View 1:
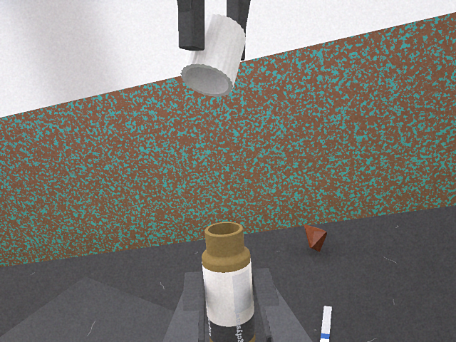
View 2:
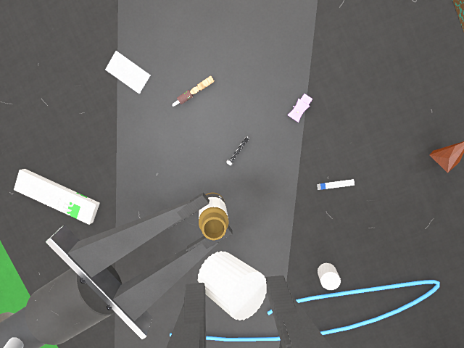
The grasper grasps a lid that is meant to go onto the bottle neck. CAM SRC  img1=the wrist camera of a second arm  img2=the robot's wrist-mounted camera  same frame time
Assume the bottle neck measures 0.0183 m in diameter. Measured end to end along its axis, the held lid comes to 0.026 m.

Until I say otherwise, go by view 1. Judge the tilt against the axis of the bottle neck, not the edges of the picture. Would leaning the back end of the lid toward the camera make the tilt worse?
No
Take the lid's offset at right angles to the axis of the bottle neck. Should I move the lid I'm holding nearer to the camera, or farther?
I should move it nearer.
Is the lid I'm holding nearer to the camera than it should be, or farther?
It's farther than it should be.
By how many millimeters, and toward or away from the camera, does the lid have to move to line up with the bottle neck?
1.2 mm toward the camera.
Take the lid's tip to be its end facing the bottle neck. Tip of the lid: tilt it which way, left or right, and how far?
19° to the right
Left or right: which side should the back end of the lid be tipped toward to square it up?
Left
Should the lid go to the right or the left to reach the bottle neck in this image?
The right
